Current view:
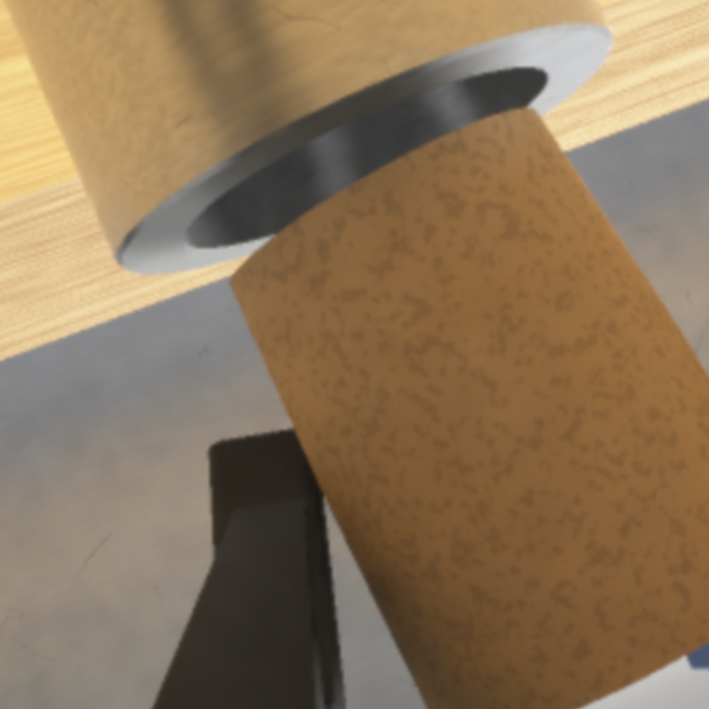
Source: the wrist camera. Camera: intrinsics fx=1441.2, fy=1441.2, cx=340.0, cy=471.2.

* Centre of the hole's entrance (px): x=365, y=163
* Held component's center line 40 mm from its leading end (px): x=619, y=635
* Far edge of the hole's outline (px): x=379, y=194
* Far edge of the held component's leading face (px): x=392, y=225
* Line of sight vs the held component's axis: 81.0°
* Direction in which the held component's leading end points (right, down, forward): [-0.48, -0.88, 0.01]
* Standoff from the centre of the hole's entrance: 3.7 mm
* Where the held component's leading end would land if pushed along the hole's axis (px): x=364, y=161
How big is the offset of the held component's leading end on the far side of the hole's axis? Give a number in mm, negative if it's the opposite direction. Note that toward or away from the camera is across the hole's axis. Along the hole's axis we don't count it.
-1.1
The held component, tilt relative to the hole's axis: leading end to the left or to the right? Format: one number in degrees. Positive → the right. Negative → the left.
-5.0
